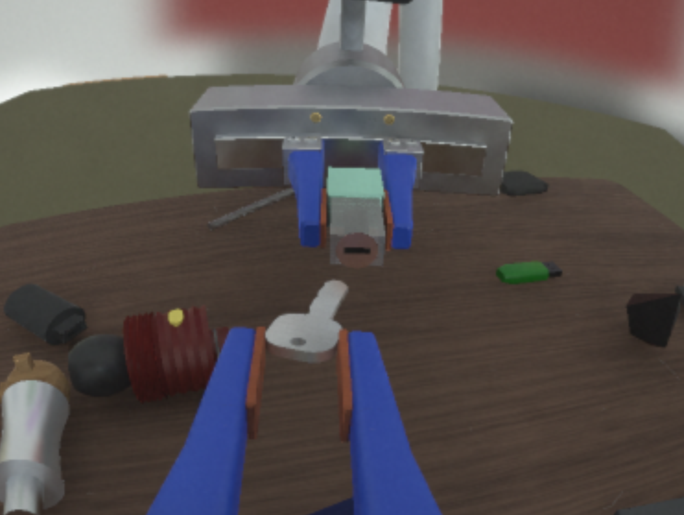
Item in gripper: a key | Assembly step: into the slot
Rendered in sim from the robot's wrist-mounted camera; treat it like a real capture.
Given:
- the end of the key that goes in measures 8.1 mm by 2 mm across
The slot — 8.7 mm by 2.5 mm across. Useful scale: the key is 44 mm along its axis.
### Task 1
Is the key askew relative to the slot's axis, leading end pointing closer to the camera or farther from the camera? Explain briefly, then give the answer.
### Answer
Leading end at [337, 283]
30 mm back along its center line: [310, 326]
If it were straight, that would be at [337, 349]
The difference has a component of 18.8 px closer to the camera
At about 2.8 px/mm, that's 18.8 / 2.8 = 6.7 mm
Its back end leans asin(6.7 / 30) = 13° that way, so its leading end points farther from the camera
Final answer: farther

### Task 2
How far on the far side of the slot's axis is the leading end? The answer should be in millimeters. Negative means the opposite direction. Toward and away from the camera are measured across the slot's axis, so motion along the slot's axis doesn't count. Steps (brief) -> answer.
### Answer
Leading end at [337, 283], slot at [357, 250]
Gap along the axis ≈ 15.0 mm
Pushed straight in, it lands at [337, 257]
Its miss has a component of 6.1 px farther from the camera
Scale that way ≈ 2.51 px/mm
Offset = 6.1 / 2.51 = 2.4 mm
Final answer: 2.4

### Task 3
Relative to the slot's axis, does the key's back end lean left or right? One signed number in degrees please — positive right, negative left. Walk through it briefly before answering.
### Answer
Leading end at [337, 283]
30 mm back along its center line: [310, 326]
If it were straight, that would be at [337, 349]
The difference has a component of 25.9 px left
At about 3.75 px/mm, that's 25.9 / 3.75 = 6.9 mm
Its back end leans asin(6.9 / 30) = 13° that way, so its leading end points right
Final answer: -13

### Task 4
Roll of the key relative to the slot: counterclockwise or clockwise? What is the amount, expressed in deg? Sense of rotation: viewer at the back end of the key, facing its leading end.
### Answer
clockwise, 1 degree
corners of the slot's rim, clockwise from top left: [344, 247], [370, 247], [369, 254], [343, 253]
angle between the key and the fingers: 17 degrees
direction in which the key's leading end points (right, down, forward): [0.24, -0.50, 0.83]
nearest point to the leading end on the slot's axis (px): [358, 276]
